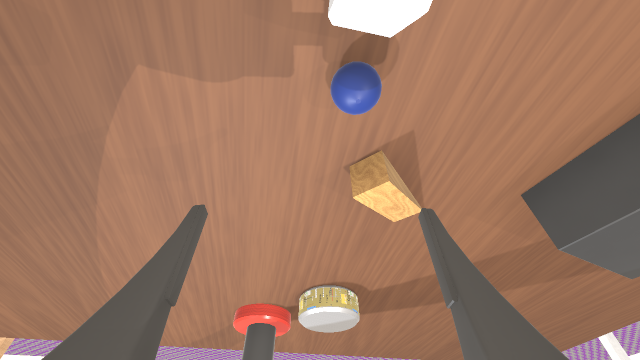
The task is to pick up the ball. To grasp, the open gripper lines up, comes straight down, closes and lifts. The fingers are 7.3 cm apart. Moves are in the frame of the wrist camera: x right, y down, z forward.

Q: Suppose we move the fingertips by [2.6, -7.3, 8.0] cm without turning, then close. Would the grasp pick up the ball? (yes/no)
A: yes

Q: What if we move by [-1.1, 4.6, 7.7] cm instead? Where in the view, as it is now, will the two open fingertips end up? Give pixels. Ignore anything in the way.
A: [238, 271] and [358, 272]

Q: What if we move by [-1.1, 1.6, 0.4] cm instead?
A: [180, 252] and [384, 255]

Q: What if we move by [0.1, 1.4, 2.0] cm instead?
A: [227, 237] and [404, 240]

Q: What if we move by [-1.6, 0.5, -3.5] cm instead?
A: [68, 246] and [400, 250]

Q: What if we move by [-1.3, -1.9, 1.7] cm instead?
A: [190, 155] and [372, 159]

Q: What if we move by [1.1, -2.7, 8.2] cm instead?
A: [275, 152] and [391, 154]
